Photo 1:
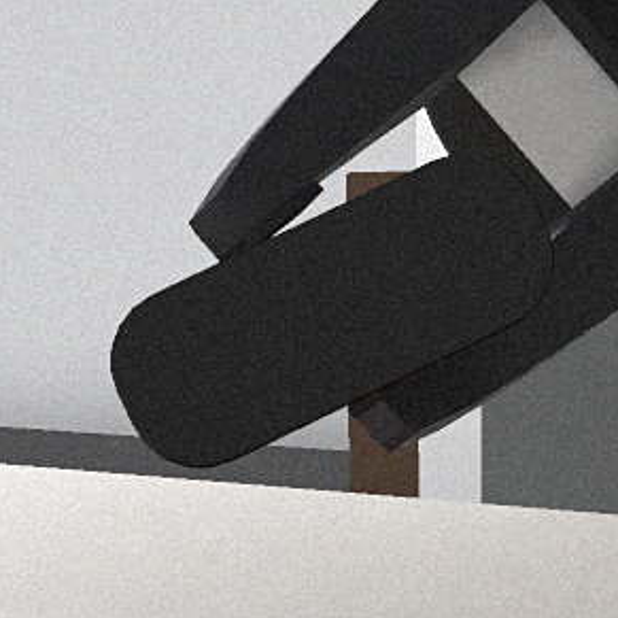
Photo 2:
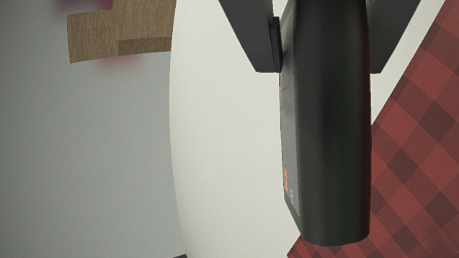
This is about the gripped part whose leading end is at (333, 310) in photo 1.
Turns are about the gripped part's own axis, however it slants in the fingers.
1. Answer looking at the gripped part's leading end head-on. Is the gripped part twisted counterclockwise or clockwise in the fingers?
clockwise

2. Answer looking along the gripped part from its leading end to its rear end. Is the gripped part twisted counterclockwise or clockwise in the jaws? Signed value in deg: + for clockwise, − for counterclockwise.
16

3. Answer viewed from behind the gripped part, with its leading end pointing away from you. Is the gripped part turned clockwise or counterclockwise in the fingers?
counterclockwise

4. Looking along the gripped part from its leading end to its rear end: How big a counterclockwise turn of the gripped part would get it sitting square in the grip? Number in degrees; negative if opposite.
16
